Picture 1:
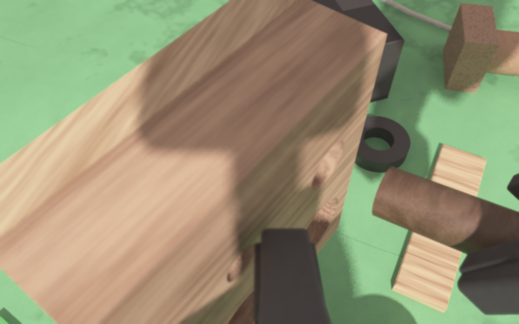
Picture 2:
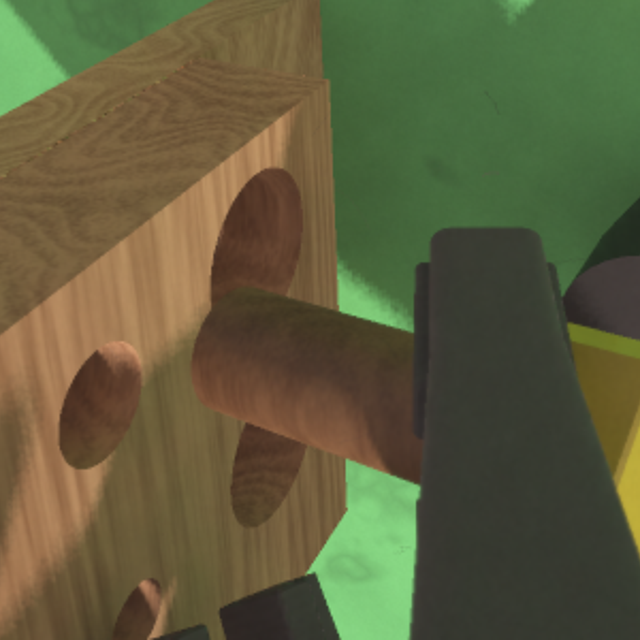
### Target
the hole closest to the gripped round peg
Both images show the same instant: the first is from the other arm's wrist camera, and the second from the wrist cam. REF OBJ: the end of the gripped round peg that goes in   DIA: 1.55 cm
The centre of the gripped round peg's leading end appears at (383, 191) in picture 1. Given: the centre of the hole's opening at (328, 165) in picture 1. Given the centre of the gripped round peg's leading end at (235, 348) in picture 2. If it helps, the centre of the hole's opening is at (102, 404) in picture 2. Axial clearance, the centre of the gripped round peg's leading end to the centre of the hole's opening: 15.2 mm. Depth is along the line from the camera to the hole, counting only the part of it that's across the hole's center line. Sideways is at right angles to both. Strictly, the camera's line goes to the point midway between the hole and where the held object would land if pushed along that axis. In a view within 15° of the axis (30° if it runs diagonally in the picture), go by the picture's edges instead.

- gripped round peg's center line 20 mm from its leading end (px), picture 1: (451, 217)
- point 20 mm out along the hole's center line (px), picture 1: (390, 202)
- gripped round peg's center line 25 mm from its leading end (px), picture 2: (404, 403)
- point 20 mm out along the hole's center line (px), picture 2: (239, 447)
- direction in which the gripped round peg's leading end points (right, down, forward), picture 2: [-0.85, -0.14, 0.51]
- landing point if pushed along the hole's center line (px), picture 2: (133, 319)
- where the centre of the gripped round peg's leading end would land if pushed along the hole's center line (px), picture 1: (339, 165)
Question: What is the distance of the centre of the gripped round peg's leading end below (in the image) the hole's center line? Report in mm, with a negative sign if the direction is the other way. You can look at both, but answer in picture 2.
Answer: -11
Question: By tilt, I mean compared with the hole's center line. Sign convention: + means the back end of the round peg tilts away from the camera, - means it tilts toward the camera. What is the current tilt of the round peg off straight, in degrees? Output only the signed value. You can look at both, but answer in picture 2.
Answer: -10
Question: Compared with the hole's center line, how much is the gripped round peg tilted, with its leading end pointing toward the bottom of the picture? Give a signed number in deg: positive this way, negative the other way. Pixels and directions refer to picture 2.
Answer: -2
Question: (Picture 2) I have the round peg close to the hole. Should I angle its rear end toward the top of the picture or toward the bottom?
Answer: Top
